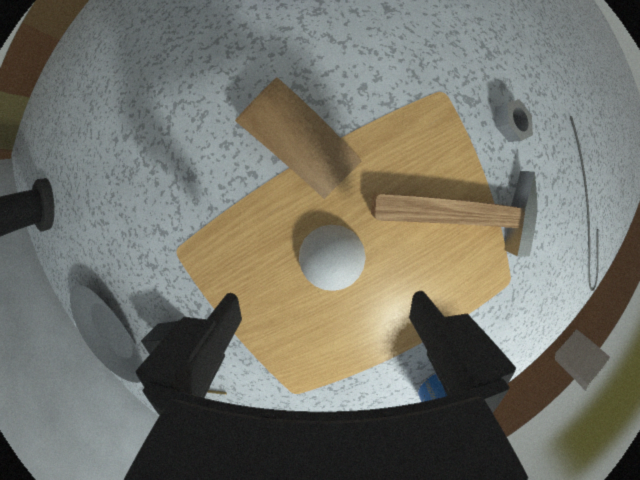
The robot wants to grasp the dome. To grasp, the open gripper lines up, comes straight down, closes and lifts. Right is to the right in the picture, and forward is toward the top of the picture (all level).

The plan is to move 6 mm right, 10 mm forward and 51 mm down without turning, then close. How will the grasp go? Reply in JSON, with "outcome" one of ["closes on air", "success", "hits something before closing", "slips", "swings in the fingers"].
{"outcome": "slips"}
